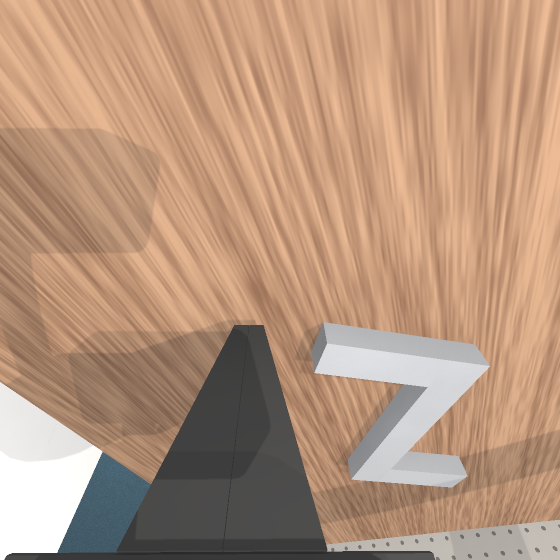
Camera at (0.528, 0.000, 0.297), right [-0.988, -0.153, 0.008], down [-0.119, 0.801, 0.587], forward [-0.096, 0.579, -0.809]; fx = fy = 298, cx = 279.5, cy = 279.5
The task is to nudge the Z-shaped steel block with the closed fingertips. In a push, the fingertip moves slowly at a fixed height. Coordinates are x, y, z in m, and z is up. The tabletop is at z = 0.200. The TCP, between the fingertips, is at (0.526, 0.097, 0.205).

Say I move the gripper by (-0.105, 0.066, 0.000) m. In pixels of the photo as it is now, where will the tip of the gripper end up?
(412, 428)

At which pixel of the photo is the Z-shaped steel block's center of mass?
(402, 423)

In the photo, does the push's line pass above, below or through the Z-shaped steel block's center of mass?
Through it

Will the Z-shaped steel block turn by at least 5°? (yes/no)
no
